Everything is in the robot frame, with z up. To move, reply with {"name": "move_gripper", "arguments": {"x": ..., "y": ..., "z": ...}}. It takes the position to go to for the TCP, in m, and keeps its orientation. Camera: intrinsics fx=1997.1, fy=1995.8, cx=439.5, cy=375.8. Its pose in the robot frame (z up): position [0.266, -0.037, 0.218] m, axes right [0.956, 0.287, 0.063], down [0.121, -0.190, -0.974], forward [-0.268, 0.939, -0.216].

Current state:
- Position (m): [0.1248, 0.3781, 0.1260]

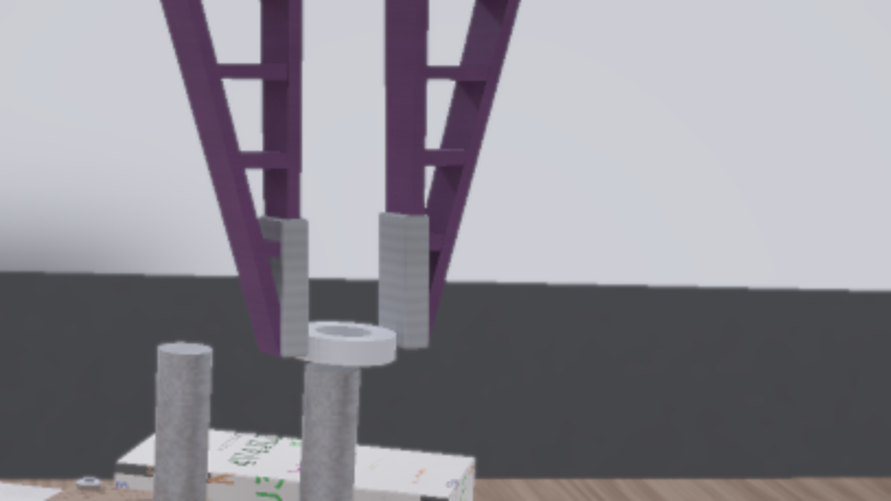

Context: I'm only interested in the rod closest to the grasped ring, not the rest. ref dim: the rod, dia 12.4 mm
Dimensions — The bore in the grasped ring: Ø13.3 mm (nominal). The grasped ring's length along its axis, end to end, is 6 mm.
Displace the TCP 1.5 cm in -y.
{"name": "move_gripper", "arguments": {"x": 0.1248, "y": 0.3631, "z": 0.1260}}
